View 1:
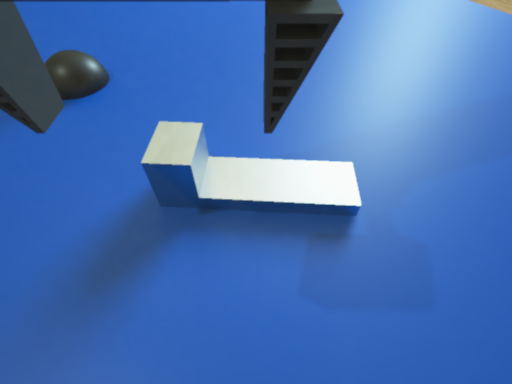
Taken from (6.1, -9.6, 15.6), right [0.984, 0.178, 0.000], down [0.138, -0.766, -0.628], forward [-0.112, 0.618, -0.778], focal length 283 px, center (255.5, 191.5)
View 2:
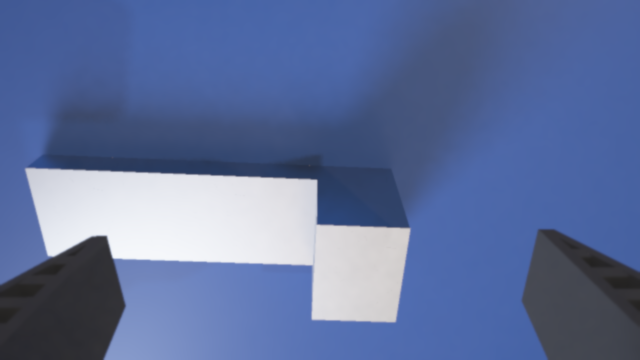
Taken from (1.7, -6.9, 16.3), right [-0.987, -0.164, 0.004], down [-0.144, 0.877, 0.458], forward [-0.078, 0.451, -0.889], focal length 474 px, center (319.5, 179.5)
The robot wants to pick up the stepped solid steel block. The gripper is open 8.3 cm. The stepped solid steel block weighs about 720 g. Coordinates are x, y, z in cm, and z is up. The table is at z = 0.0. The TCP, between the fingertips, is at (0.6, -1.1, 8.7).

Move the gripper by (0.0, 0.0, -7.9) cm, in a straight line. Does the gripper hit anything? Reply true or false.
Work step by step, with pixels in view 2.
Path of the gripper's tip: (322, 269) to (320, 127)
Height above the table: 8.7 cm to 0.8 cm
Nothing is in the way.
Answer: false
